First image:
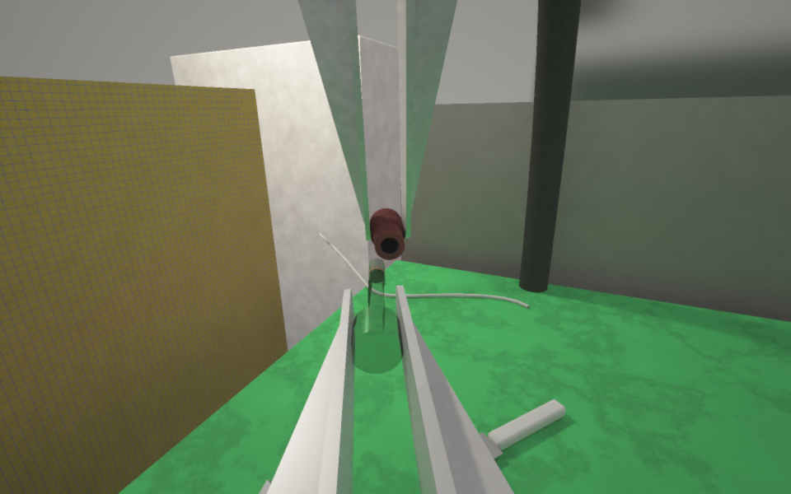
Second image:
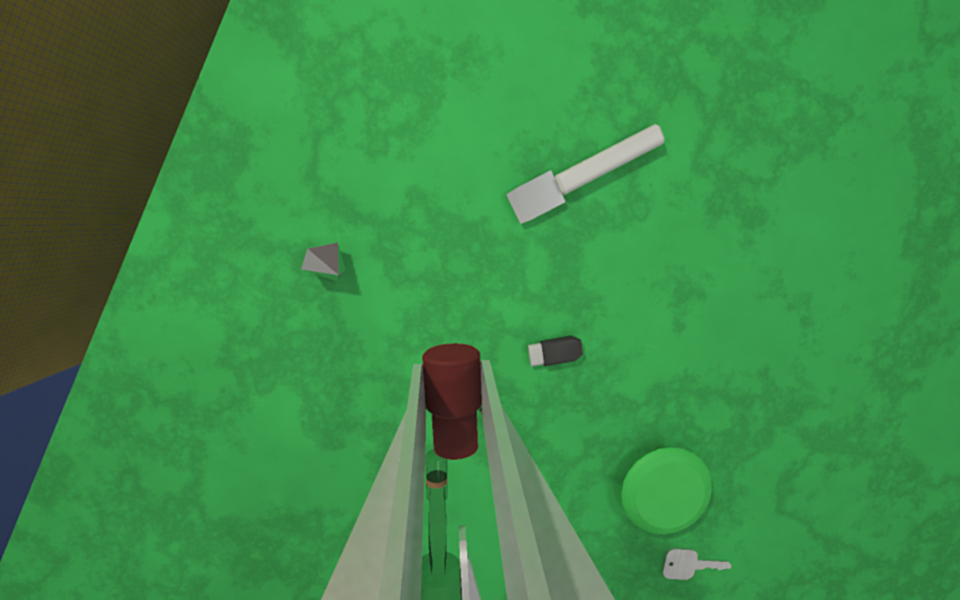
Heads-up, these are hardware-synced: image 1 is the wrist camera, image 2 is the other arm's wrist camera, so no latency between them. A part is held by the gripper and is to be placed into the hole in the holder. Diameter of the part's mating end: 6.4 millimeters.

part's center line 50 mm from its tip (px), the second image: (438, 591)
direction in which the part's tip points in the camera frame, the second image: [0.00, -0.97, -0.24]
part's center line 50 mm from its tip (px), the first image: (376, 344)
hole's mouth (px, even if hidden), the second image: (455, 447)
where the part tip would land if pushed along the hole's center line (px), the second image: (435, 437)
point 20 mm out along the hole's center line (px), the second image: (459, 508)
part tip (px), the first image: (376, 265)

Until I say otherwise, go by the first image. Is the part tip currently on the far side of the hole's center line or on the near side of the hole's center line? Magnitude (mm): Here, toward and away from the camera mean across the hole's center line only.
far side, 5.3 mm

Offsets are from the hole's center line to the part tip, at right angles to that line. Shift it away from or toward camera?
Toward
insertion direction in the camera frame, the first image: [-0.07, -0.39, 0.92]
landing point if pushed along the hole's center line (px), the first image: (376, 259)
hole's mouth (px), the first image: (389, 246)

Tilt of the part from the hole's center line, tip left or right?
right

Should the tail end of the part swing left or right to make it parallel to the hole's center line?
right
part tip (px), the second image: (436, 454)
